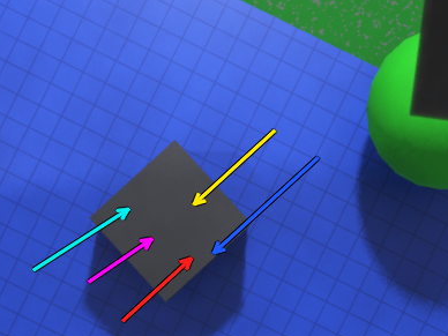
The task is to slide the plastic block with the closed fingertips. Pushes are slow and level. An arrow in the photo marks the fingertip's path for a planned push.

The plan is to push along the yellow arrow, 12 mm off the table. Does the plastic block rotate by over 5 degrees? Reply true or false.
false
